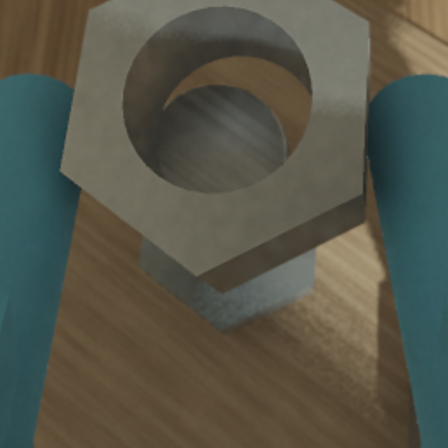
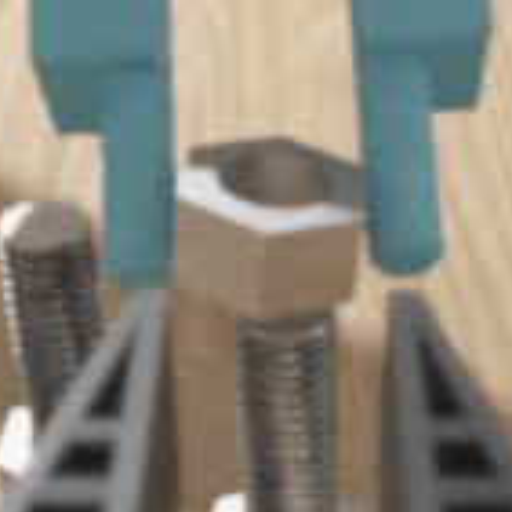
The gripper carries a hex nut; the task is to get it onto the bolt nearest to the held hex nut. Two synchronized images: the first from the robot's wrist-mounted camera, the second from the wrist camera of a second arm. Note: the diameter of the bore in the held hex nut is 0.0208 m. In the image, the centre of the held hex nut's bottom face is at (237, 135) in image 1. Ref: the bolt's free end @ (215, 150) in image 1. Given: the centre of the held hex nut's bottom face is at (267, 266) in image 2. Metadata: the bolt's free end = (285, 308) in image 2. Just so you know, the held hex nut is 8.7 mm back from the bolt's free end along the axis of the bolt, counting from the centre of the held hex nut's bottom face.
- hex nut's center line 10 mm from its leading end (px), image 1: (225, 113)
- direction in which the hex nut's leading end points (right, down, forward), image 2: [-0.10, 0.78, 0.62]

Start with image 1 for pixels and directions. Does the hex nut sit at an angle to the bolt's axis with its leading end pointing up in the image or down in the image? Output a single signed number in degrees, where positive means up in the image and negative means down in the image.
0
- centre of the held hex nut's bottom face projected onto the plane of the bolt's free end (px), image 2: (268, 307)
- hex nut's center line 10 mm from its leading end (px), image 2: (272, 217)

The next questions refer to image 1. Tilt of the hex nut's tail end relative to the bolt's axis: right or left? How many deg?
6° left

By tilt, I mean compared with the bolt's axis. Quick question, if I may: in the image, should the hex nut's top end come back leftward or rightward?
It should come back 6° rightward.

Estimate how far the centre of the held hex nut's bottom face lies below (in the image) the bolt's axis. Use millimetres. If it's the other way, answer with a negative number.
0.3
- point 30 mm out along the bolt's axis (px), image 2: (283, 157)

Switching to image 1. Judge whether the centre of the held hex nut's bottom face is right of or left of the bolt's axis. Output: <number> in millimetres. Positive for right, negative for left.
3.2
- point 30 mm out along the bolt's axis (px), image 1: (200, 80)
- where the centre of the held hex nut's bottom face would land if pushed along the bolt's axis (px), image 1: (239, 152)
